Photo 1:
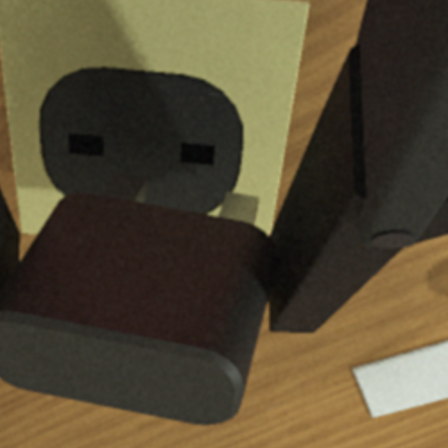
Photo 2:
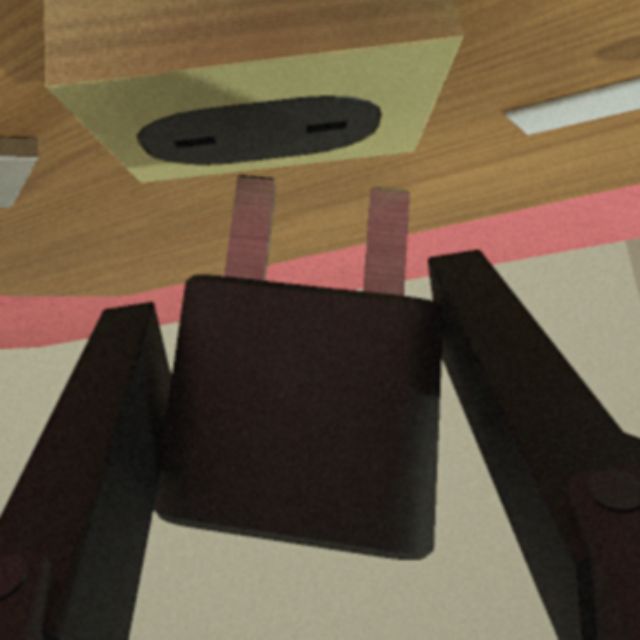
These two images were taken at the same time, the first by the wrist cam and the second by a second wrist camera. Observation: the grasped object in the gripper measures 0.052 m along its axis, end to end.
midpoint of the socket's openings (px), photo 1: [142, 149]
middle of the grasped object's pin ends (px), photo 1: [187, 191]
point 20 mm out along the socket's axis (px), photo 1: [135, 207]
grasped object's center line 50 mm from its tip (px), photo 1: [111, 366]
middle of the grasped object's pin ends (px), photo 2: [322, 184]
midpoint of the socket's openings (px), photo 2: [260, 134]
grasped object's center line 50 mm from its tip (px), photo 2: [291, 517]
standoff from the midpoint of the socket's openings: 9 mm
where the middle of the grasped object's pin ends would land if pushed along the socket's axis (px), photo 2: [316, 133]
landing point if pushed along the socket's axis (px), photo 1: [188, 167]
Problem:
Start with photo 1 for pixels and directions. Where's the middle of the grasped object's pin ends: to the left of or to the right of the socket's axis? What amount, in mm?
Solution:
right, 9 mm
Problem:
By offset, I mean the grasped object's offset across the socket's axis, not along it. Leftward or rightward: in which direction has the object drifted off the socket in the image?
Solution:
Rightward
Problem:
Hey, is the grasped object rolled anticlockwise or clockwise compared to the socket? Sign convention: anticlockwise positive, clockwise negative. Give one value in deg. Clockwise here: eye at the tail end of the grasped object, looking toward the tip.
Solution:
1
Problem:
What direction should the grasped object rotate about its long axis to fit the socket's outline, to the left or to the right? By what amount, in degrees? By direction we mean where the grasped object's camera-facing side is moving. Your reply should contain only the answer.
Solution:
right, 1°
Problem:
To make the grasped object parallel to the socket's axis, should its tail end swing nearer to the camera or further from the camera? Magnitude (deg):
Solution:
0°
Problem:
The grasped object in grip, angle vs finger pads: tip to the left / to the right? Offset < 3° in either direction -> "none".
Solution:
right
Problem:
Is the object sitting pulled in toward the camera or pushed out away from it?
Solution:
Pushed out away from the camera, 3 mm.
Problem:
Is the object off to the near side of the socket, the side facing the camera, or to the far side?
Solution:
far
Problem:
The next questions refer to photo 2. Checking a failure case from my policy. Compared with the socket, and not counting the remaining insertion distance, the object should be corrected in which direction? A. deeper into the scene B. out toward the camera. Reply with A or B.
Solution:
B
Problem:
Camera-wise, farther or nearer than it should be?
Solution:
Farther
